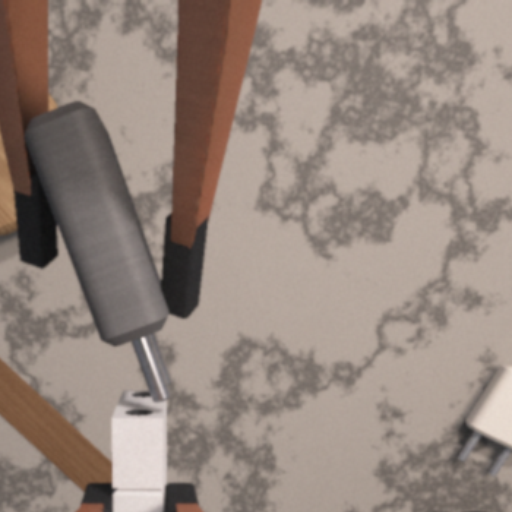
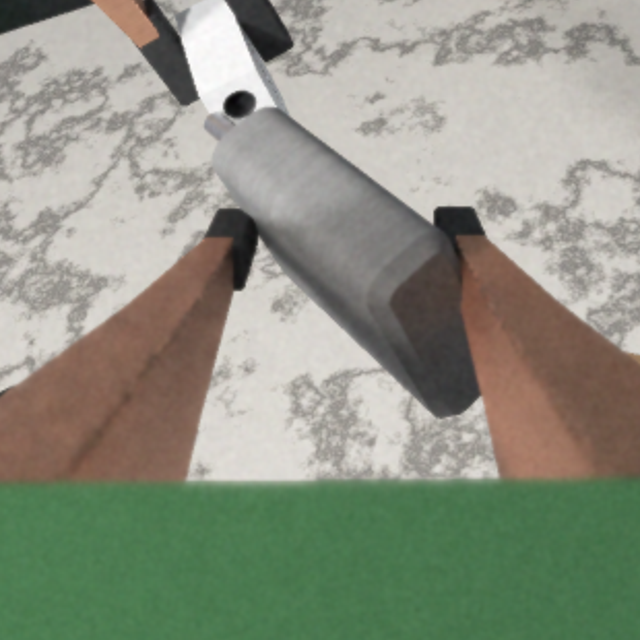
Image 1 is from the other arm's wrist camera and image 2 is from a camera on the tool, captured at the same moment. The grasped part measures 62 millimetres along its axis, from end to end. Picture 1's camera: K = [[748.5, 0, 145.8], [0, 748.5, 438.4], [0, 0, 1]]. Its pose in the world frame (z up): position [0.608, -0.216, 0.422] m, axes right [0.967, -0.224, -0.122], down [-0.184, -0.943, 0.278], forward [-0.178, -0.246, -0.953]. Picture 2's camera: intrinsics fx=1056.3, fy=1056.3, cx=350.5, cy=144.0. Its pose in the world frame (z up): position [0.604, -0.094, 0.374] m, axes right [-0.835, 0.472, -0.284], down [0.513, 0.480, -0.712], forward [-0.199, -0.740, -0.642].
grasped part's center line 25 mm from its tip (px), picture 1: (126, 290)
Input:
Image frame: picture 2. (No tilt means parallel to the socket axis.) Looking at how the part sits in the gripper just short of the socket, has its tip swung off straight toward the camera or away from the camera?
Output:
Its tip has swung 1.6° away from the camera.
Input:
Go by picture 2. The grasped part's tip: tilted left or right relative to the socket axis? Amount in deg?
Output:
20.0° left
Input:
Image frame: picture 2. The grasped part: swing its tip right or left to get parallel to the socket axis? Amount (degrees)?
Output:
20.0° right
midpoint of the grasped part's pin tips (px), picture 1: (163, 392)
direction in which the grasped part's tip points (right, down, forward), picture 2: [-0.58, -0.43, 0.70]
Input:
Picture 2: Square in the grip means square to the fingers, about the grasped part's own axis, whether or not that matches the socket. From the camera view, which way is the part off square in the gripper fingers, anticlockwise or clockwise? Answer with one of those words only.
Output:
anticlockwise
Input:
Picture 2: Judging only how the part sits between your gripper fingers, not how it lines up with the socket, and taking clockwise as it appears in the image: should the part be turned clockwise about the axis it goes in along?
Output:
Yes
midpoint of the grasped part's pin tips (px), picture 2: (234, 155)
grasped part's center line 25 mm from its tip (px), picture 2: (308, 218)
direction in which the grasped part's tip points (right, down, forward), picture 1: [0.34, 0.92, 0.20]
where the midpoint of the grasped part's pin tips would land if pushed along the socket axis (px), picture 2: (231, 146)
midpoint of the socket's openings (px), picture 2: (260, 139)
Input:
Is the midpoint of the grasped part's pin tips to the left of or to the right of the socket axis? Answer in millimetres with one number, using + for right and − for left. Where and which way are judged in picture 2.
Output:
-6
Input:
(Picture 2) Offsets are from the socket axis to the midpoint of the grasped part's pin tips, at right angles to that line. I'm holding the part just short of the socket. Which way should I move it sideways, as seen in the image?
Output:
Right.
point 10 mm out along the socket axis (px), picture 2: (272, 171)
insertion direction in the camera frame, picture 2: [-0.28, -0.59, 0.76]
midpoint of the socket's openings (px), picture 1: (141, 403)
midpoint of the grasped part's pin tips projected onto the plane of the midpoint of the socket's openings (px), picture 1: (163, 404)
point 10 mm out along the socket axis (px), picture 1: (141, 361)
